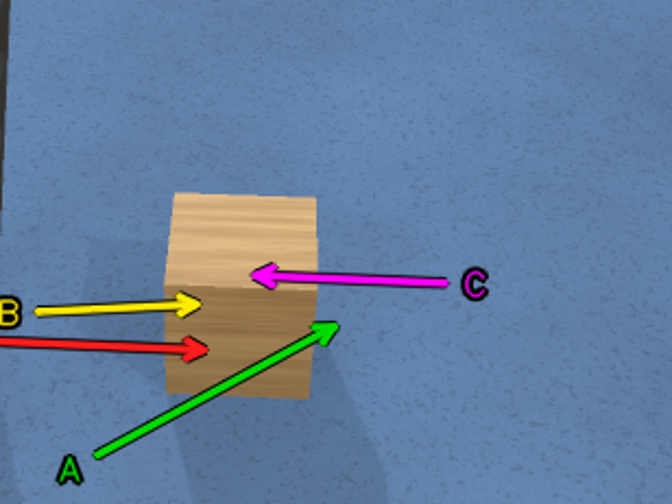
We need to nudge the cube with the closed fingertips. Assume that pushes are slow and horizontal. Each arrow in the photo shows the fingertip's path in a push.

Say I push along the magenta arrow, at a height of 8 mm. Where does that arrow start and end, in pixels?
From (445, 283) to (255, 275)

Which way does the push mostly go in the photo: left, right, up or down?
left

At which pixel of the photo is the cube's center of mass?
(241, 295)

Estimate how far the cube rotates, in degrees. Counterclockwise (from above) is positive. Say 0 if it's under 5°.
32
